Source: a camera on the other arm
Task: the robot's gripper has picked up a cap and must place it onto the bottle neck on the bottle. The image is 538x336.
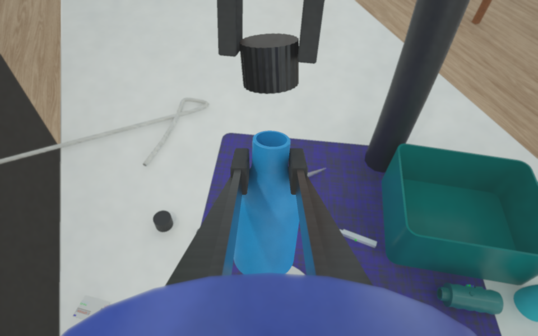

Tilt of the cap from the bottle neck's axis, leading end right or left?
right

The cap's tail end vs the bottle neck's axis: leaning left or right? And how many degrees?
left, 6 degrees

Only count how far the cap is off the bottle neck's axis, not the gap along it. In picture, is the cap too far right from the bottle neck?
No

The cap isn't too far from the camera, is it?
No, it isn't.
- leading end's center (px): (270, 83)
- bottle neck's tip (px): (271, 139)
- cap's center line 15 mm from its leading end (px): (269, 47)
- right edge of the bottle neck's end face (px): (290, 140)
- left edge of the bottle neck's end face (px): (252, 137)
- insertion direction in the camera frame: [-0.06, 0.83, 0.55]
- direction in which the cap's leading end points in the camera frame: [0.05, 0.83, 0.55]
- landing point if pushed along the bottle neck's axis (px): (267, 141)
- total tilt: 6 degrees
